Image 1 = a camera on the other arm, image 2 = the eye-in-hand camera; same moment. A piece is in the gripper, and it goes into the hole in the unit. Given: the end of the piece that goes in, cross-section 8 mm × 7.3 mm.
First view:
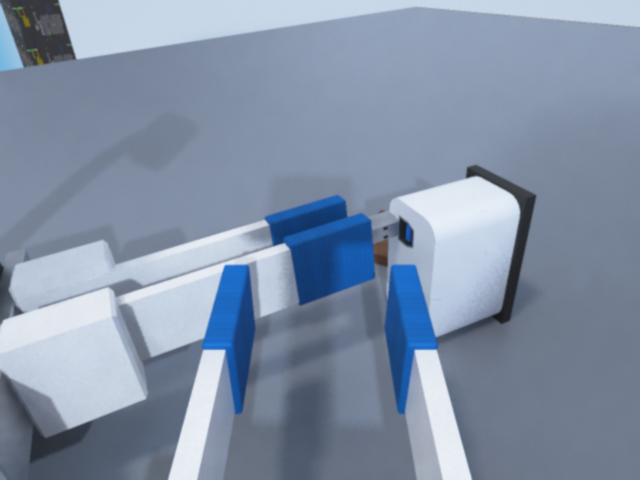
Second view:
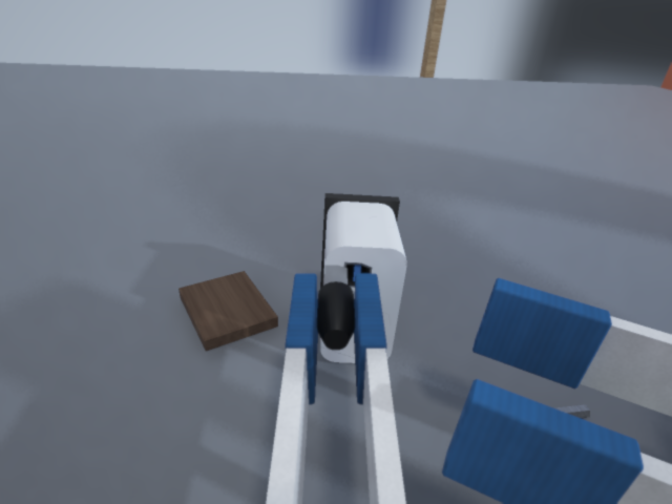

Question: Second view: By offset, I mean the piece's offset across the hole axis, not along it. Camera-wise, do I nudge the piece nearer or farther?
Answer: farther
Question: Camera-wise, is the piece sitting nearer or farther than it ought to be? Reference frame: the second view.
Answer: nearer
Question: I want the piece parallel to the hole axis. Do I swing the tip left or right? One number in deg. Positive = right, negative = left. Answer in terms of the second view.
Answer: 0
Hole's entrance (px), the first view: (405, 233)
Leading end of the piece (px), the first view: (394, 224)
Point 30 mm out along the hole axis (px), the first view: (328, 256)
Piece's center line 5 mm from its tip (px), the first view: (382, 228)
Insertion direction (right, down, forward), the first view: [0.91, -0.26, 0.33]
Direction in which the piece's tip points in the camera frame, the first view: [0.90, -0.30, 0.31]
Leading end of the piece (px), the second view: (336, 274)
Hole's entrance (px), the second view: (357, 275)
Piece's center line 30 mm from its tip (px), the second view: (336, 338)
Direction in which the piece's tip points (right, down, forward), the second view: [0.00, -0.56, 0.83]
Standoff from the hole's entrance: 0 mm
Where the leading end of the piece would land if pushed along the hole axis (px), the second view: (335, 273)
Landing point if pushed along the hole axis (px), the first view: (394, 223)
